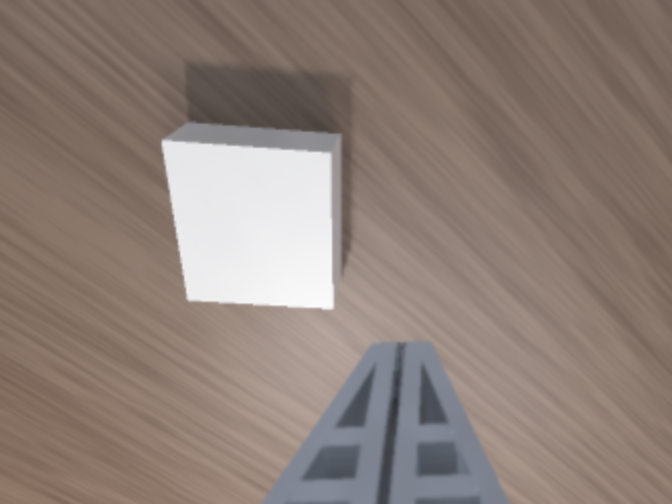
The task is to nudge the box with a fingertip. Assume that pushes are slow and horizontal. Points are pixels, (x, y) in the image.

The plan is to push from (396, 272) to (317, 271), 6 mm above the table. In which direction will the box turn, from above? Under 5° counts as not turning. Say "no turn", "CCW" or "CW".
CW
